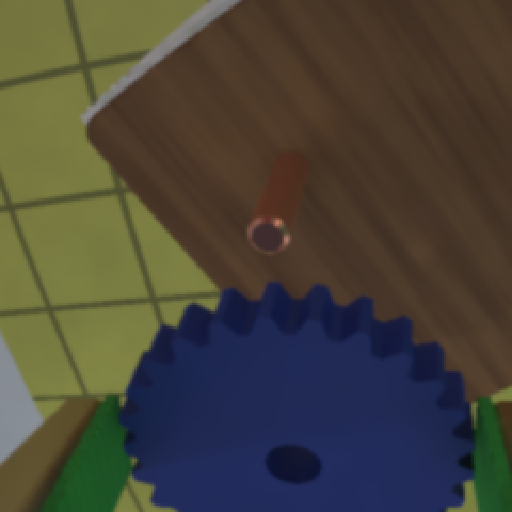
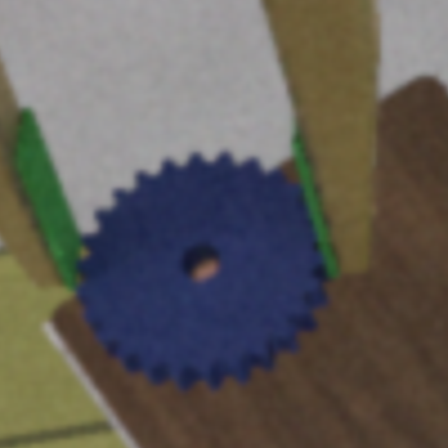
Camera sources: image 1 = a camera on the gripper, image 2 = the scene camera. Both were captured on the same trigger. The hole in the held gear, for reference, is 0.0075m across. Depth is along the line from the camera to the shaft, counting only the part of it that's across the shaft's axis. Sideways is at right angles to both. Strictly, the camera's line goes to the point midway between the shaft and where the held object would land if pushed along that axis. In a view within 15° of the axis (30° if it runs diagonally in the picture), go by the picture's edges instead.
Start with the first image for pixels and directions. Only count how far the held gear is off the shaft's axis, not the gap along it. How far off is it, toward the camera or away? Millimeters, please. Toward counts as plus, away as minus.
-11.6 mm

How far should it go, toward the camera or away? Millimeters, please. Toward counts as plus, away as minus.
+11.6 mm

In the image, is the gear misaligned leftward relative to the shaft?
No

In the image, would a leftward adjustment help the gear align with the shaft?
Yes
